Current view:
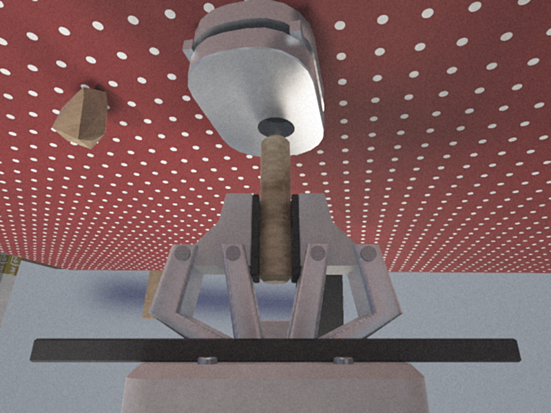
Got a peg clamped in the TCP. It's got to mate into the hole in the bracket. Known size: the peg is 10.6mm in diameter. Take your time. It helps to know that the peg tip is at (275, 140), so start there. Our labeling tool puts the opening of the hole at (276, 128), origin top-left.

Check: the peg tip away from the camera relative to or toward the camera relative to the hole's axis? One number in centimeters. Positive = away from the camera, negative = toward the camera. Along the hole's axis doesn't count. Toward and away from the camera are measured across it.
0.09
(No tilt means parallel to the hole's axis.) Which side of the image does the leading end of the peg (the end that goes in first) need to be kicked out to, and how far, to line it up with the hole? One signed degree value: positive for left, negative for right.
-3°
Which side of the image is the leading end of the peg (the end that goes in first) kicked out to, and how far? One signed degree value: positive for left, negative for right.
3°
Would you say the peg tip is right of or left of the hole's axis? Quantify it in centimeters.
0.00 cm
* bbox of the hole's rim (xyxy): [257, 117, 294, 138]
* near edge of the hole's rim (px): (276, 117)
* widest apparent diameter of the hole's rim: 37 px
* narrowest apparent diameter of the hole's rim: 21 px
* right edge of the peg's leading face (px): (285, 140)
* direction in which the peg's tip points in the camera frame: [0.00, -0.93, 0.36]
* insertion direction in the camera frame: [0.05, -0.93, 0.36]
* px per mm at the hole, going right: 2.7
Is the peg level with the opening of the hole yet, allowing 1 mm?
no
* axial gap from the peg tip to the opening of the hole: 0.44 cm
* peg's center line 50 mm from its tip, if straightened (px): (268, 276)
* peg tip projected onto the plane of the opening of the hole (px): (276, 129)
